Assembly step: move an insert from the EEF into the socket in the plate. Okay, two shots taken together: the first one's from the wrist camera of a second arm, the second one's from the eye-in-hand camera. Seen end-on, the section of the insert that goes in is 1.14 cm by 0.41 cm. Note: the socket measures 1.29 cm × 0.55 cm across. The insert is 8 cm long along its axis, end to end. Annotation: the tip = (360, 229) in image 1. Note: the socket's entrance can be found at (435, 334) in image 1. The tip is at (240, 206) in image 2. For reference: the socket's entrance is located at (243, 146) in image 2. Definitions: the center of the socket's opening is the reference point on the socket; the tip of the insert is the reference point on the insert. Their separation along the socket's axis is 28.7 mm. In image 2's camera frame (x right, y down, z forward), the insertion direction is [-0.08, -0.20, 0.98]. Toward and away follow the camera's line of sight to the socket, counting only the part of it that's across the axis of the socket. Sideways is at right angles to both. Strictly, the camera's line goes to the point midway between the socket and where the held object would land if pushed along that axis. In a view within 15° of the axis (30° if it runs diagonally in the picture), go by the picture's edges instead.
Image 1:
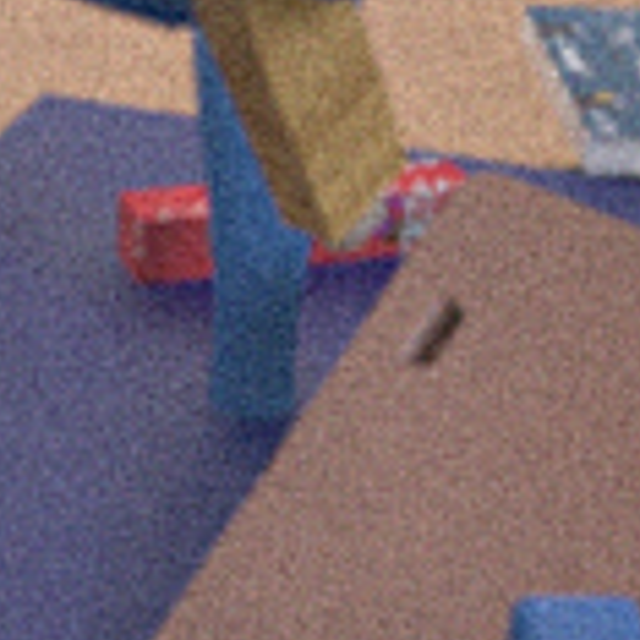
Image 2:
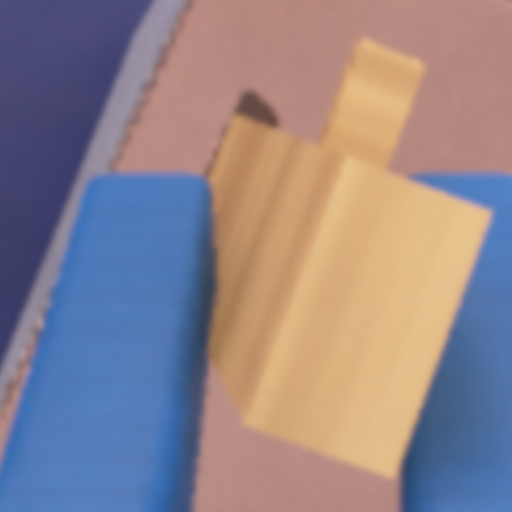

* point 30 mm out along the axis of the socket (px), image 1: (355, 242)
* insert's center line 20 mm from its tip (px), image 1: (322, 128)
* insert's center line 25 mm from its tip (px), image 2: (268, 230)
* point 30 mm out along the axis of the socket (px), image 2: (245, 236)
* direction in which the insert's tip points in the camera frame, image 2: [-0.17, 0.05, 0.98]
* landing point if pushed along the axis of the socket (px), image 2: (239, 123)
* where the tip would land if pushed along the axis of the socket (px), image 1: (435, 318)
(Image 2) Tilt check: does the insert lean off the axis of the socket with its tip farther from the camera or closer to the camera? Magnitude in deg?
15 degrees farther
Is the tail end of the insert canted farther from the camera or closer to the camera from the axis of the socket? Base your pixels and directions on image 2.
closer
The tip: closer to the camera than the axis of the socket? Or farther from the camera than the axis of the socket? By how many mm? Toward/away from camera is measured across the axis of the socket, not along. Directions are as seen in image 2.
2.8 mm closer
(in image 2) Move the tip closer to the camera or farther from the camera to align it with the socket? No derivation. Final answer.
farther
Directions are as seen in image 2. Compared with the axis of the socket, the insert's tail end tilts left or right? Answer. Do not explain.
right
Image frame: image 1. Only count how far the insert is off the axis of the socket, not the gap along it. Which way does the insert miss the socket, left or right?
right
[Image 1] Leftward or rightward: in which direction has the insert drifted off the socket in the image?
Rightward
